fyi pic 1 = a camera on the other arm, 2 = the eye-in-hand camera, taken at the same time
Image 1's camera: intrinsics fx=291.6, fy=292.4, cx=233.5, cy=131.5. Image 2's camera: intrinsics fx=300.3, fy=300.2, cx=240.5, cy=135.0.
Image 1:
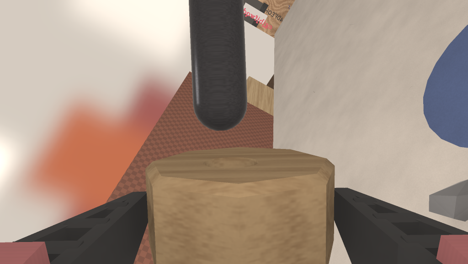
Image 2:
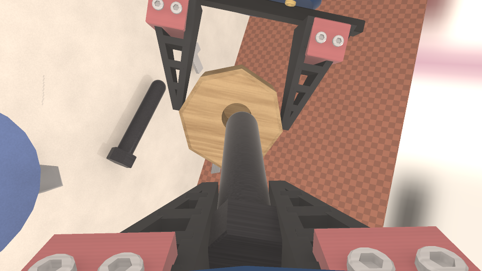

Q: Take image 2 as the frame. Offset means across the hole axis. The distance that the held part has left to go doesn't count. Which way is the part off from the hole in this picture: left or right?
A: right

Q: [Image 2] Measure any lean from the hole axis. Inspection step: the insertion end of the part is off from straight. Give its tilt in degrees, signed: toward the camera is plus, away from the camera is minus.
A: 4.7°

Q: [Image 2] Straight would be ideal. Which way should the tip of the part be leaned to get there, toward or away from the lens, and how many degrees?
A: Away from the lens, 4.7°
